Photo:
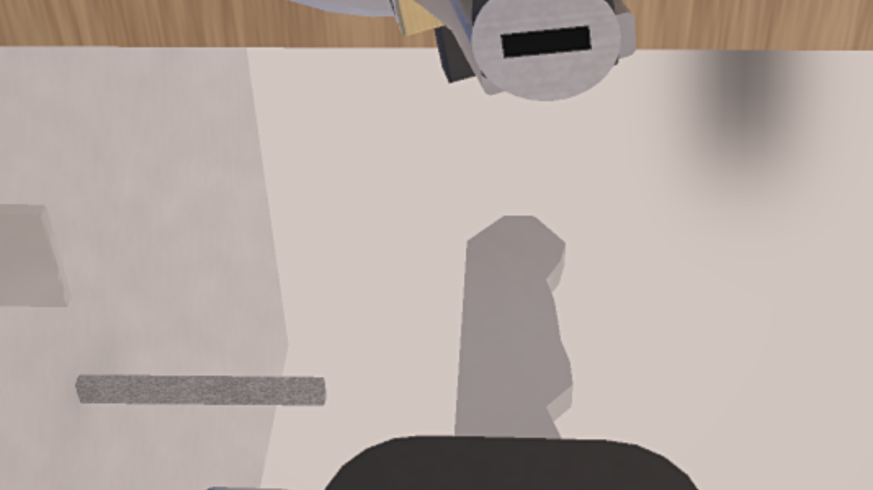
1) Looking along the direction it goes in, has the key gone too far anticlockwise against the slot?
No
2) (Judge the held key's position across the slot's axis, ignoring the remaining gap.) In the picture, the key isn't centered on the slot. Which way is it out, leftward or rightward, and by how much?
Leftward, 2.2 mm
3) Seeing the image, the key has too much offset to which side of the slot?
The left
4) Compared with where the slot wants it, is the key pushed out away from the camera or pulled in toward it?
Pushed out
